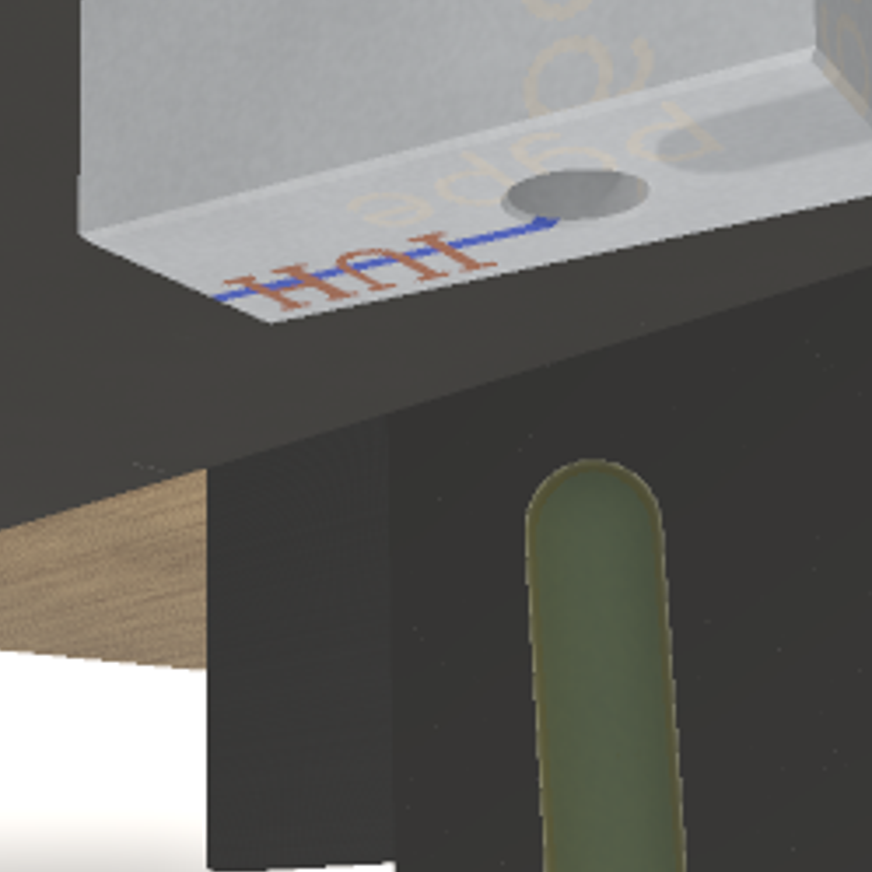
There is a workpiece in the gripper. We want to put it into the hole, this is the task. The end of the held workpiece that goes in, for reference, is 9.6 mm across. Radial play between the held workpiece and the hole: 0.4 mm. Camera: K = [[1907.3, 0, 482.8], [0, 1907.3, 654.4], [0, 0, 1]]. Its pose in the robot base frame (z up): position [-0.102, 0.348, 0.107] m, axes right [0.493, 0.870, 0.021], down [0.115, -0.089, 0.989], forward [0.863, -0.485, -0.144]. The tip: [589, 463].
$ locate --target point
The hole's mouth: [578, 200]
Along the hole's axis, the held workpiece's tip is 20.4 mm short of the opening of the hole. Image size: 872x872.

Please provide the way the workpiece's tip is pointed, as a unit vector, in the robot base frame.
[-0.02, -0.03, -1.00]
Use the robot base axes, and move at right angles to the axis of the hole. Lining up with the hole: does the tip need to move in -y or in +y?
-y
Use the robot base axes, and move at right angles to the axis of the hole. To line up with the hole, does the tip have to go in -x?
no
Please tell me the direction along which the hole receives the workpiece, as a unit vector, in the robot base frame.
[0.00, 0.00, -1.00]
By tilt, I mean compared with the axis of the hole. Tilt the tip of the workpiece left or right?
Right
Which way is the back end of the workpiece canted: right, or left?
It's canted right.
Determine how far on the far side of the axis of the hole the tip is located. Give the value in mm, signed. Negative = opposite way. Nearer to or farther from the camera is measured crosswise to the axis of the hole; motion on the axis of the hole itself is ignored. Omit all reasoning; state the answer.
-2.7
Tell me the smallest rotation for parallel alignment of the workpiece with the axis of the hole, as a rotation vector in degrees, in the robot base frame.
[2, -1, 0]
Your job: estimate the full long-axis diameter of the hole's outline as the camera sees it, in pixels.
142
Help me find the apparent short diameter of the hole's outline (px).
54
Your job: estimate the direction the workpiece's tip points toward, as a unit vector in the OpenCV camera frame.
[-0.06, -0.99, 0.14]
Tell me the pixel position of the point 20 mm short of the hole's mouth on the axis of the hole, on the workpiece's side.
[586, 467]
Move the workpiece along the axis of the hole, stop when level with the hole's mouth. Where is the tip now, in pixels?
[580, 185]
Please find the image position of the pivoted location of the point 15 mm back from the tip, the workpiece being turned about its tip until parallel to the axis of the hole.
[595, 675]
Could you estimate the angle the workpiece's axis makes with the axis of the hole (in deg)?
2
